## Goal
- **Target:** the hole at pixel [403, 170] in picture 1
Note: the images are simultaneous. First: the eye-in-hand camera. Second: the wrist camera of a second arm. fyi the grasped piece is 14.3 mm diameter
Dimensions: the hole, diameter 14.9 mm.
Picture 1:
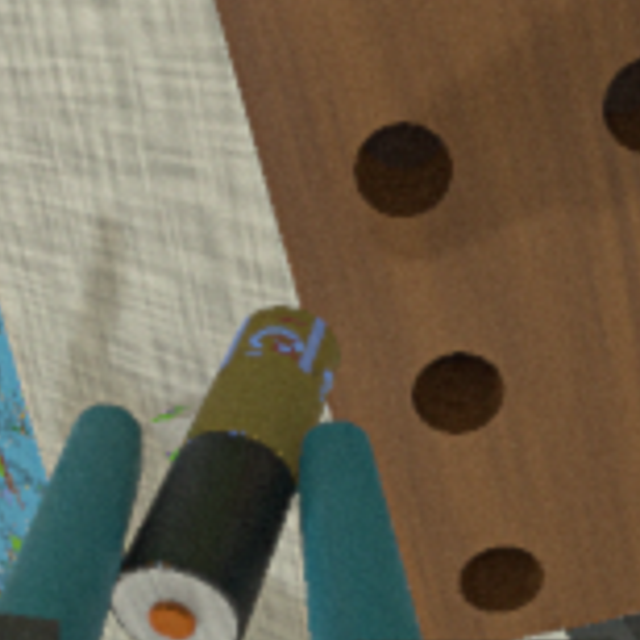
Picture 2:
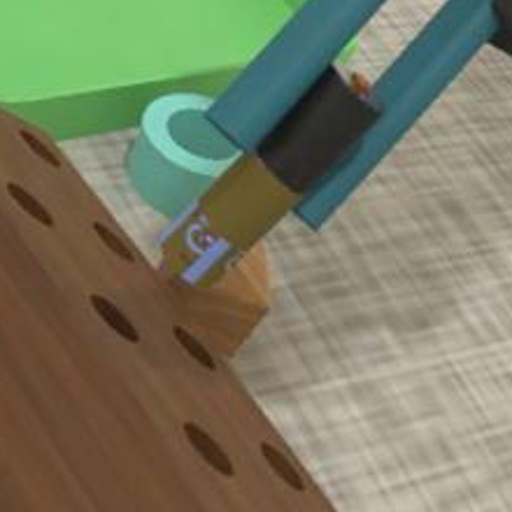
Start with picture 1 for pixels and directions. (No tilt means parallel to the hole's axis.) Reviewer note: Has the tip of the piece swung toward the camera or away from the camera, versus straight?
The tip has swung 9° toward the camera.

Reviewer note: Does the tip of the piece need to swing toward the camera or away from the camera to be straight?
The tip needs to swing 9° away from the camera.

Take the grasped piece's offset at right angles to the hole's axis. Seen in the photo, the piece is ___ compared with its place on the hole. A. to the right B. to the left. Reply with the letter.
B

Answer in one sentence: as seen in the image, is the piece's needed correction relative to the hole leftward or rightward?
Its needed correction is rightward.

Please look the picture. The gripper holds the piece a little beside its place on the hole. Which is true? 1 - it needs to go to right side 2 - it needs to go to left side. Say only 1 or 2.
1

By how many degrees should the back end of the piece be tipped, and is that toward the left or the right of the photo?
6°, toward the right.

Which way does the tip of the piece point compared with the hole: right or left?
Right

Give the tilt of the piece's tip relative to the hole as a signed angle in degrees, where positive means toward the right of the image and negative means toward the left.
+6°

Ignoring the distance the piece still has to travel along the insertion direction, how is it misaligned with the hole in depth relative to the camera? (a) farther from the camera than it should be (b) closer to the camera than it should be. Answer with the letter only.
a
